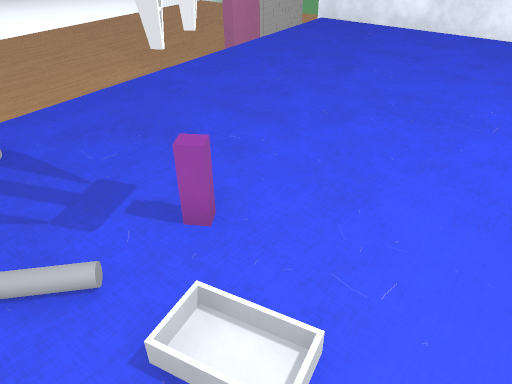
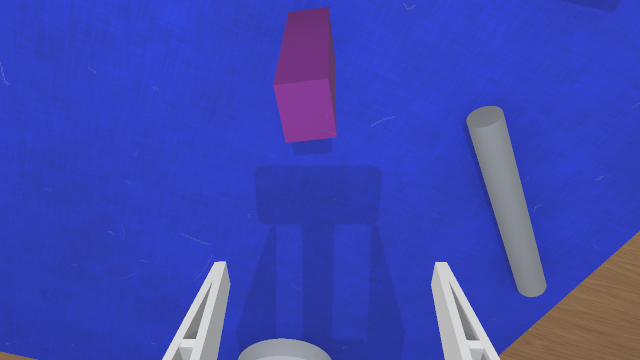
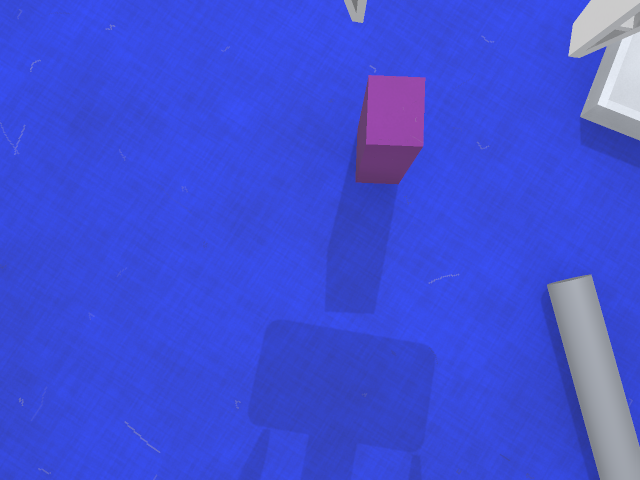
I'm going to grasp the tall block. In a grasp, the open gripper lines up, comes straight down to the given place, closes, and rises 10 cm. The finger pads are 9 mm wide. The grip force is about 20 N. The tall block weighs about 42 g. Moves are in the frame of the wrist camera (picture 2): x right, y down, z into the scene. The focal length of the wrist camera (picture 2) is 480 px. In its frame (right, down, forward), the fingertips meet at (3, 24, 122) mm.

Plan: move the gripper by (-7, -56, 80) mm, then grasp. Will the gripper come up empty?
No.

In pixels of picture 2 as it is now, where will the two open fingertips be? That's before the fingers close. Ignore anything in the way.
(248, 102) and (372, 102)

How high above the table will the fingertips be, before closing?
70 mm
